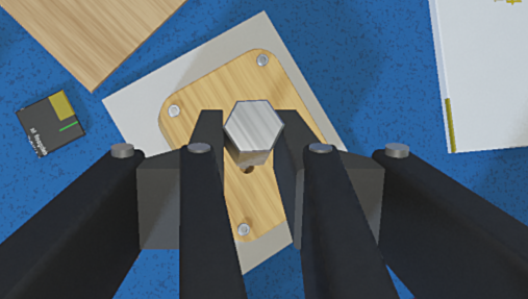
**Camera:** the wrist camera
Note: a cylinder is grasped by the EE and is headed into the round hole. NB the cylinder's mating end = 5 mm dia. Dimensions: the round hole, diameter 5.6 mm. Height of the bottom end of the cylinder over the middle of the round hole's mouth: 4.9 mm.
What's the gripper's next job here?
Swing the cylinder's rear end 9° right and 7° down in the image, pivoting on its tip. Move the cylinder 2.1 mm right and 1.4 mm down in the image. Then slide it straight in.
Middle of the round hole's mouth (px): (246, 165)
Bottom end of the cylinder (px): (243, 161)
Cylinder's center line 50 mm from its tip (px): (252, 129)
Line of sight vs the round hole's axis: 12°
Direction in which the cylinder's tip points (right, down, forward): [0.00, 0.22, 0.97]
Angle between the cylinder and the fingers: 29°
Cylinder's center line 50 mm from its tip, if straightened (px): (285, 154)
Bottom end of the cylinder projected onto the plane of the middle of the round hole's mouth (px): (240, 161)
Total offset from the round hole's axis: 2.5 mm
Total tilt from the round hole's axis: 11°
